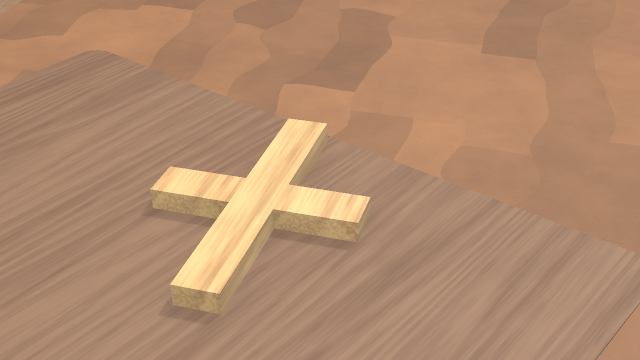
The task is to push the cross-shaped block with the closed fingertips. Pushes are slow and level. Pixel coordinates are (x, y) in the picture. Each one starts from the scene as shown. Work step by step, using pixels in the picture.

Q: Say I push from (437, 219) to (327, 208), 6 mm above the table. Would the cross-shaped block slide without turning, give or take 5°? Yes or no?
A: Center of mass: (259, 202)
The line of the push goes through the center of mass.
That leaves almost no lever to turn it.
Answer: Yes

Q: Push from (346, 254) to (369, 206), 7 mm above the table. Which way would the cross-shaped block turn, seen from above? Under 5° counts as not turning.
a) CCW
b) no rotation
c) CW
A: Center of mass: (259, 202)
Looking along the push, its line passes 53 mm right of the center of mass.
Pushing on the right turns it counterclockwise.
Answer: a
